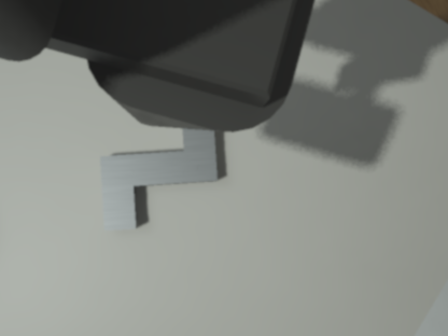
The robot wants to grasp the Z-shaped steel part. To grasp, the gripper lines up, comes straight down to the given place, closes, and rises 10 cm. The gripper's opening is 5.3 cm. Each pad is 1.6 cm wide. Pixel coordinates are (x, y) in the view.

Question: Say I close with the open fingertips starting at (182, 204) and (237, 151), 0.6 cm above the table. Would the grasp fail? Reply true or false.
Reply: true
